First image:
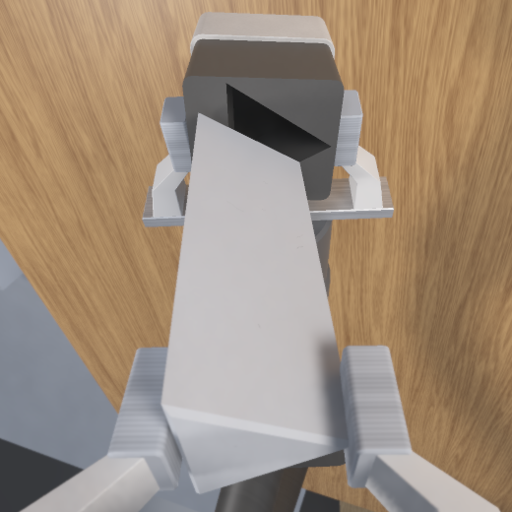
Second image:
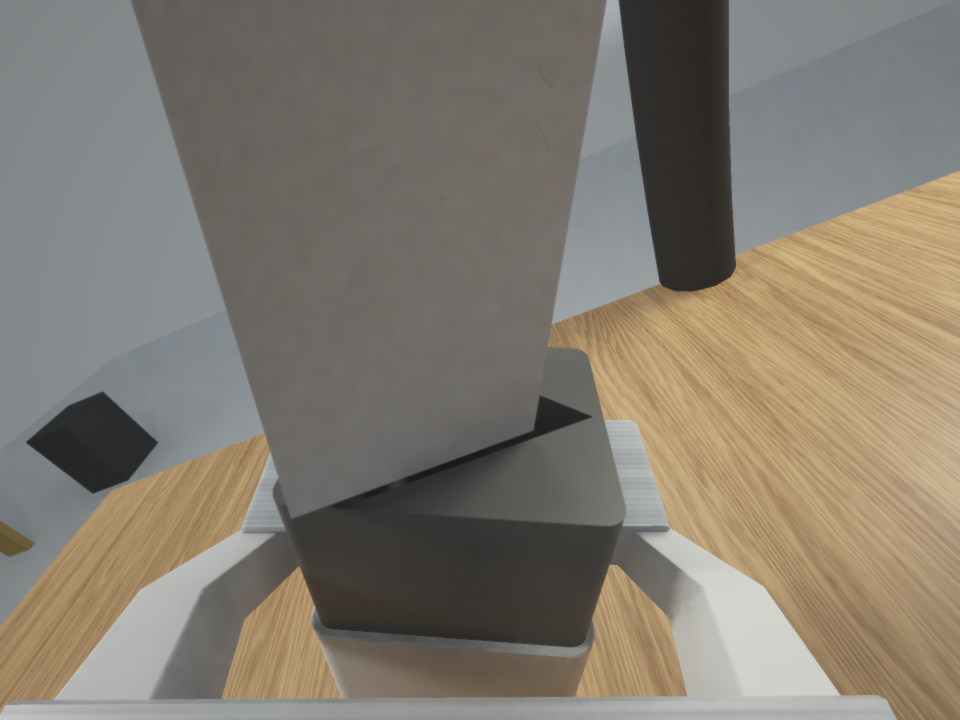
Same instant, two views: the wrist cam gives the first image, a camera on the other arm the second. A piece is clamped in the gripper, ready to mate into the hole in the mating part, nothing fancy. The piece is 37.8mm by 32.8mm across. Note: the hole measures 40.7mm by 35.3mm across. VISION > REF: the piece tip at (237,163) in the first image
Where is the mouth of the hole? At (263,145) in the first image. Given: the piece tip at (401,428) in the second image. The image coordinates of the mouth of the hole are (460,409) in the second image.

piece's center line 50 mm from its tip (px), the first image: (238,258)
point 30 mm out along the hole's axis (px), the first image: (264,194)
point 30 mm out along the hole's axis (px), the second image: (458,246)
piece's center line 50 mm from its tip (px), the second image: (378,66)
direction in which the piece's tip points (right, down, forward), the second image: [-0.06, 0.82, 0.57]
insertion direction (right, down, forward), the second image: [-0.02, 0.82, 0.57]
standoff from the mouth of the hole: 0.9 mm
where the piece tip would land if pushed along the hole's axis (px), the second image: (401,432)
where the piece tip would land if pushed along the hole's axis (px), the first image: (237,161)
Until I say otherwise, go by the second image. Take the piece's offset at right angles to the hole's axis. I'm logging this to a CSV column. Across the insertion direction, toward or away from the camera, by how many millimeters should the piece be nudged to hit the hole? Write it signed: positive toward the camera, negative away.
-4.6
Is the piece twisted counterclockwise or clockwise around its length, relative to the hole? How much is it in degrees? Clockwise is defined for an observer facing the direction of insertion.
counterclockwise, 2.3 degrees
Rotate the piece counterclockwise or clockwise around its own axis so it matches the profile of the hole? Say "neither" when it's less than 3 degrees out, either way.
neither
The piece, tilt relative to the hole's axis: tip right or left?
left
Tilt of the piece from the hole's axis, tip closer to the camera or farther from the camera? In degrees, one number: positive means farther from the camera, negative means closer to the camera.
0.8
